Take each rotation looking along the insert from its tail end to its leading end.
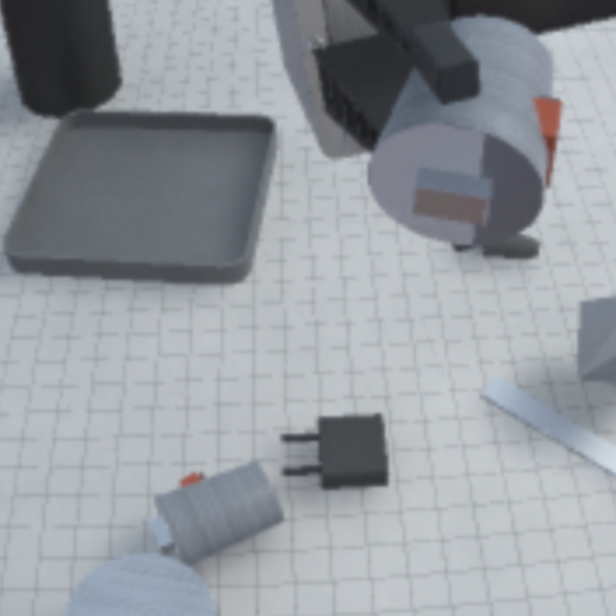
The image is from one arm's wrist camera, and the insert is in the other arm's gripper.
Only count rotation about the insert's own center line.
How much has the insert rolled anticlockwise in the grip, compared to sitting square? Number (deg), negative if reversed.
8
